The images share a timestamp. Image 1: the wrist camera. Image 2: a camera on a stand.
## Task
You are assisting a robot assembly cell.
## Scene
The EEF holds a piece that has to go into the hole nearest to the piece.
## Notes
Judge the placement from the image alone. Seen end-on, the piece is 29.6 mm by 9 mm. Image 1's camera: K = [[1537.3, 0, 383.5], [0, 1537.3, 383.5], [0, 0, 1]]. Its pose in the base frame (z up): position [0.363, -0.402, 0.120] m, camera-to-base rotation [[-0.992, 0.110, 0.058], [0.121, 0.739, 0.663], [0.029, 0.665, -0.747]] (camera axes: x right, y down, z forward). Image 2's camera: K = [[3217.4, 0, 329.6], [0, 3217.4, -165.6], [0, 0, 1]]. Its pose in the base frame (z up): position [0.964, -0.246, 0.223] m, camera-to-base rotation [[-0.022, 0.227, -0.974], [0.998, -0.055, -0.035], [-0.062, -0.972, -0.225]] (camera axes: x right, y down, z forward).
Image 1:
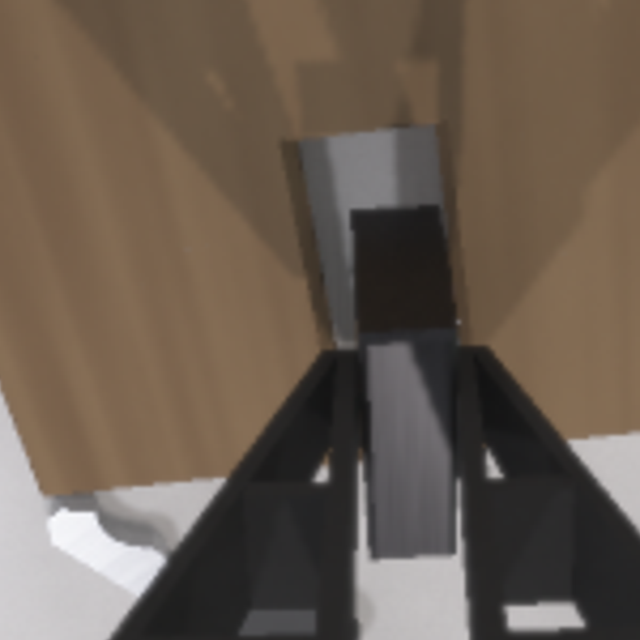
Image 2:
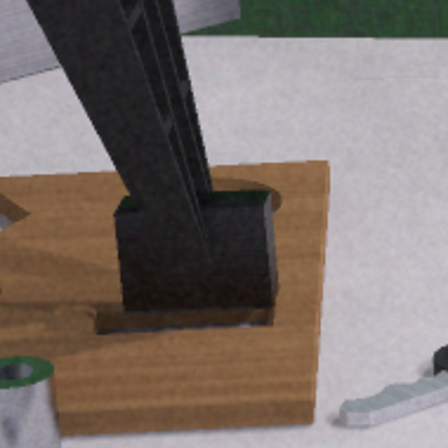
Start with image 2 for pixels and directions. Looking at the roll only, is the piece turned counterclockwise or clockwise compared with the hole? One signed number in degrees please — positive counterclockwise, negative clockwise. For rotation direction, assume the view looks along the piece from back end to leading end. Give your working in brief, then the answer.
Across its leading end, its midline runs from (132, 307) to (272, 301)
Matched to the hole, that would run from (131, 309) to (273, 299)
So it's rolled about 6° clockwise
Answer: -6

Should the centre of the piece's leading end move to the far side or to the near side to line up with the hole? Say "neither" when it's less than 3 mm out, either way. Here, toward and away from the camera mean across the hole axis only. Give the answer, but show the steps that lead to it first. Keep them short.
Image 2: leading end at (202, 304), hole at (180, 314)
Image 1: leading end at (397, 318), hole at (385, 277)
Let g be the gap along the axis, d the offset away from image 2's camera, and s the offset to the right in image 2
s ≈ 4.5 mm
In image 2 it looks 1.6 mm out along the axis: 0.93 g + 0.36 d = 1.6
In image 1 it looks 1.0 mm across the axis (right is positive): 0.99 d + 0.17 s = 1.0
Solving: g = 1.6 mm, d = 0.2 mm
Answer: neither
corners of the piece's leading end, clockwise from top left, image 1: (358, 211), (431, 207), (432, 415), (367, 418)
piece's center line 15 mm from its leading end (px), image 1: (406, 410)
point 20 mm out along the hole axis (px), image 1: (391, 405)
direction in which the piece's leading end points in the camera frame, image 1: [-0.05, -0.64, 0.77]
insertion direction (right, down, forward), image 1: [-0.03, -0.66, 0.75]
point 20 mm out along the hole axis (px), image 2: (172, 218)
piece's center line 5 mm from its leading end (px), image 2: (199, 280)
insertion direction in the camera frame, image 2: [0.06, 0.97, 0.23]
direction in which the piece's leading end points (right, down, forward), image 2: [0.09, 0.98, 0.20]
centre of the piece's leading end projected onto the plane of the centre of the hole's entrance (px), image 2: (202, 312)
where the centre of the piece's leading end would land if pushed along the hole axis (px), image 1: (396, 309)
